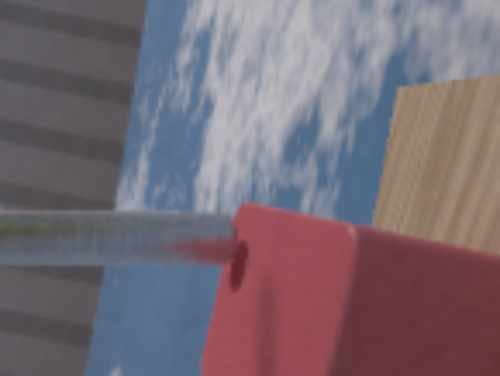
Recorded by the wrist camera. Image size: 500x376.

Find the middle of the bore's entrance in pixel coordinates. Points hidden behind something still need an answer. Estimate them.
(238, 266)
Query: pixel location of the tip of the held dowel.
(232, 238)
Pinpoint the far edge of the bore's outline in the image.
(231, 264)
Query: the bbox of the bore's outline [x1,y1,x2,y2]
[229, 239, 247, 293]
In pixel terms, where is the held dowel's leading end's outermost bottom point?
(232, 256)
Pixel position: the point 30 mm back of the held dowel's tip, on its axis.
(27, 237)
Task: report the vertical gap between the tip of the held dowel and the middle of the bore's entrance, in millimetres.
4.7 mm
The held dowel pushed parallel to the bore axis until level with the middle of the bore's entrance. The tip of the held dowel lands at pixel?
(262, 244)
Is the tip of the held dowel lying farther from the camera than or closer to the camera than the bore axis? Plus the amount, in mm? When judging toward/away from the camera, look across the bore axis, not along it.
closer, 10.4 mm
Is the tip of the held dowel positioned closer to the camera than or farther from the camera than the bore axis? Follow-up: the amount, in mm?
closer, 10.4 mm
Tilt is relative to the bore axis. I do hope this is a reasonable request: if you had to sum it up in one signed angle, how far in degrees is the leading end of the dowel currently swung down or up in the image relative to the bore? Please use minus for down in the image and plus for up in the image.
+11°
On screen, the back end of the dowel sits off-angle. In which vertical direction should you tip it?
Up
